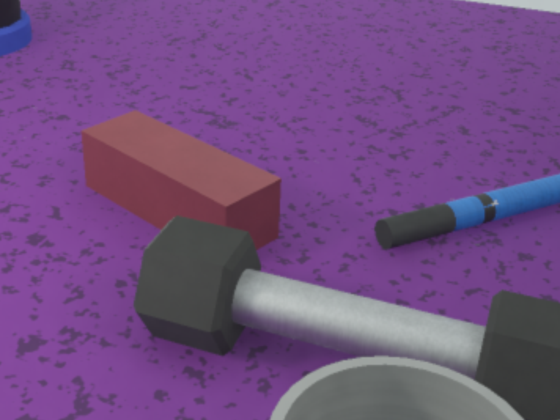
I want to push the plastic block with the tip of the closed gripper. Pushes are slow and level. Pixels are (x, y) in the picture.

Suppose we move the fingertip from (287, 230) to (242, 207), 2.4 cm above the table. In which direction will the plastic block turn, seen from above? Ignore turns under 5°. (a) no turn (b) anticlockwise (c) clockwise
a
